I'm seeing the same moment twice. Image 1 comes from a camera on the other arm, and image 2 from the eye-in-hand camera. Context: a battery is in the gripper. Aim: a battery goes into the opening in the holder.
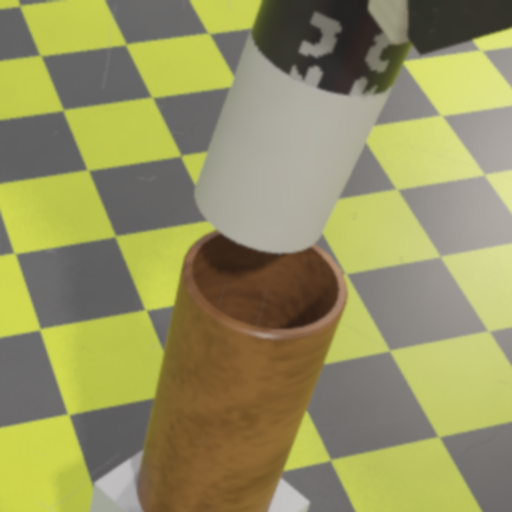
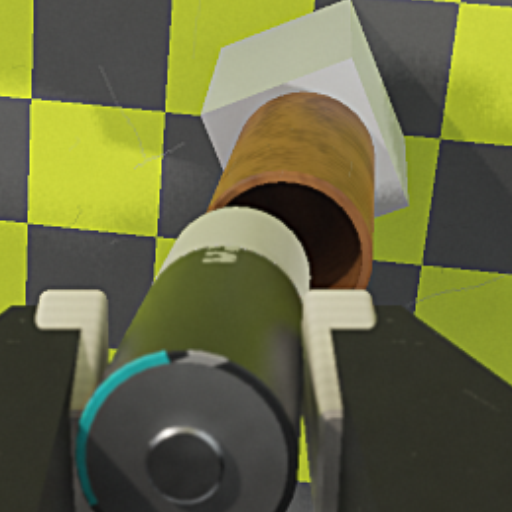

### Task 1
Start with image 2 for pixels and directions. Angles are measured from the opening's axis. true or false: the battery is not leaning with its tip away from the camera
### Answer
false
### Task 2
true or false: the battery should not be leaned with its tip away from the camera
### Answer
true
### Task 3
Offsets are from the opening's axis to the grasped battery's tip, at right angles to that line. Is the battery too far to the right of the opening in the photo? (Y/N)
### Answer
N
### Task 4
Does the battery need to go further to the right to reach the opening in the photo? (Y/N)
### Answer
Y
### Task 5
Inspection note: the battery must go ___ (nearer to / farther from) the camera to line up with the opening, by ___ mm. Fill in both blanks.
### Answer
Nearer to, 2 mm
